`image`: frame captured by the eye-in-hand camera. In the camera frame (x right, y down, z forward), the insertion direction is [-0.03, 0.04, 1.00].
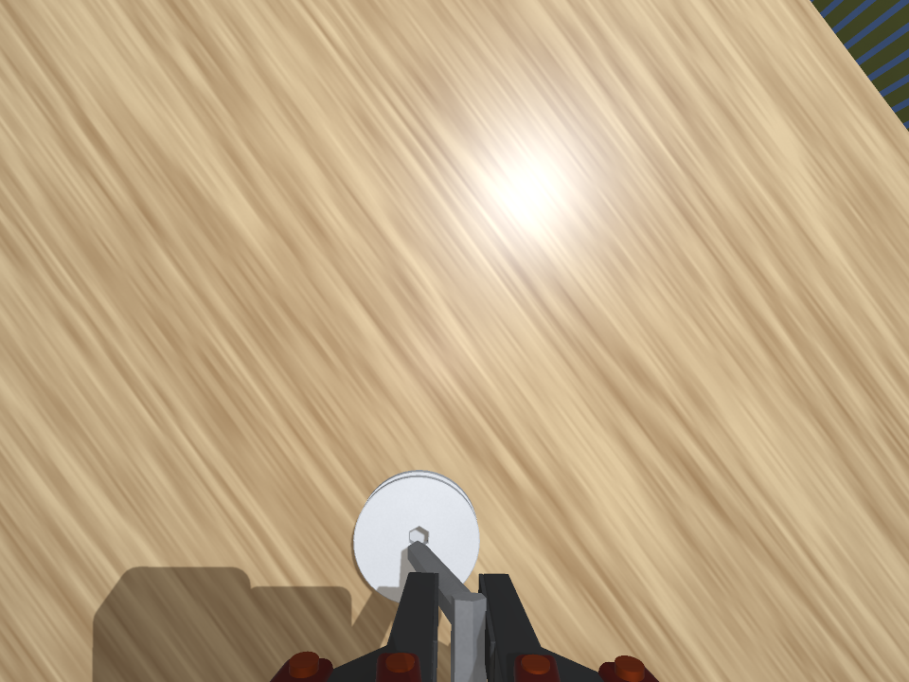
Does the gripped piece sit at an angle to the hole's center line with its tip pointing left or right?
Left
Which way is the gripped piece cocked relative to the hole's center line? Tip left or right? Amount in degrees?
10° left
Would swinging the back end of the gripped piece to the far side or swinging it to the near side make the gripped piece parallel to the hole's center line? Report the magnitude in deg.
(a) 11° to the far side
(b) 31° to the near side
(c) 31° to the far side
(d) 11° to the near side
a
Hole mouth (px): (418, 537)
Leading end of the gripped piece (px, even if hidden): (417, 551)
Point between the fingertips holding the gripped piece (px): (458, 593)
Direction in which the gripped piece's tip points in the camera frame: [-0.22, 0.20, 0.95]
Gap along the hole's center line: 13.8 mm
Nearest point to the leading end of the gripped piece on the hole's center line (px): (417, 551)
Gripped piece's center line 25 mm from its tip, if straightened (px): (413, 584)
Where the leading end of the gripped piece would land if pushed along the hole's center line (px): (418, 537)
